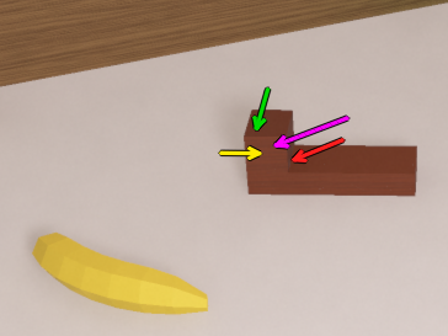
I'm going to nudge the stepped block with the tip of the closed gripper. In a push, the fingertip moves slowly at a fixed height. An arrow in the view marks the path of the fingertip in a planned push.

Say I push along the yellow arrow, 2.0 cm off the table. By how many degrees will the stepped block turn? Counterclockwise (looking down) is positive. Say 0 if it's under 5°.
0
